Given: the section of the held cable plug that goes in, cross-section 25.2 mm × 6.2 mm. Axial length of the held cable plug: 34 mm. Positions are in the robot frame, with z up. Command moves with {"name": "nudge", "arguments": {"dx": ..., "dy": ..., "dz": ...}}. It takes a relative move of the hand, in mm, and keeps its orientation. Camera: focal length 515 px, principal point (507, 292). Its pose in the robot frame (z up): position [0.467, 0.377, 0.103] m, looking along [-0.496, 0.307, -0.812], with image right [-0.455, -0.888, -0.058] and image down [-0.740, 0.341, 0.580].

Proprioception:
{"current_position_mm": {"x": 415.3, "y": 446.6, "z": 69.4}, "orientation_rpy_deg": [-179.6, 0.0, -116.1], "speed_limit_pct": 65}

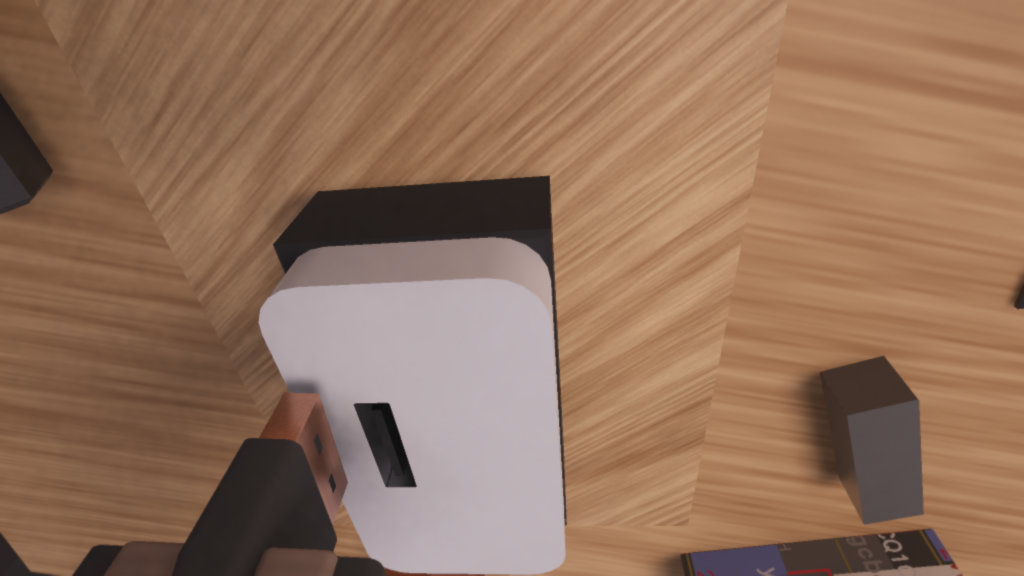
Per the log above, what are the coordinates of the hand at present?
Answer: {"x": 415.3, "y": 446.6, "z": 69.4}

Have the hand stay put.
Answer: {"name": "nudge", "arguments": {"dx": 0.0, "dy": 0.0, "dz": 0.0}}
